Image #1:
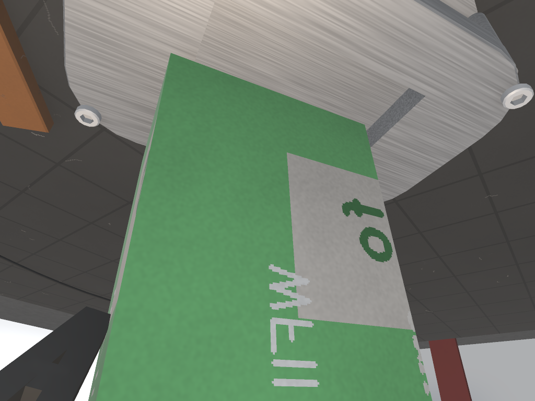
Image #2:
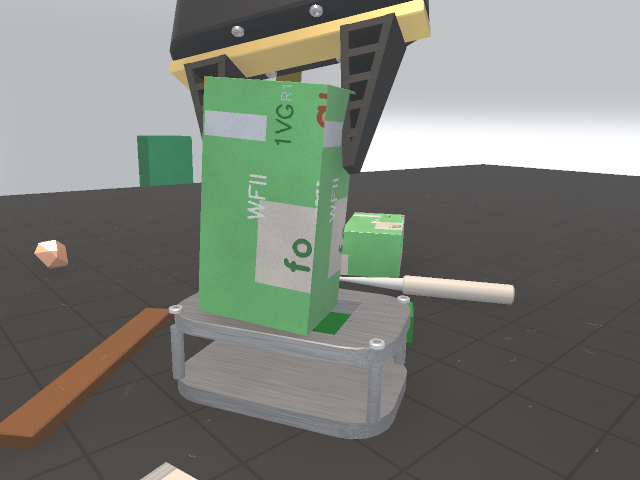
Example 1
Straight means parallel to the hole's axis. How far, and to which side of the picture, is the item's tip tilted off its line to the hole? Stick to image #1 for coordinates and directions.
3.5° to the left
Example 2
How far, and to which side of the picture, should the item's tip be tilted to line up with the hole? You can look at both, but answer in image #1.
3.5° to the right
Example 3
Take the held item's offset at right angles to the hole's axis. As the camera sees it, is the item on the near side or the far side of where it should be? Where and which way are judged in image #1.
the far side
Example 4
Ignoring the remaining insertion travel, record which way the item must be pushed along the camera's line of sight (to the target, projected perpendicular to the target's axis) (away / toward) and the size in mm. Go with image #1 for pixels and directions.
Toward, 7.0 mm
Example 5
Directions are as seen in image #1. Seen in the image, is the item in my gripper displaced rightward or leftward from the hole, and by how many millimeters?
Leftward, 9.7 mm
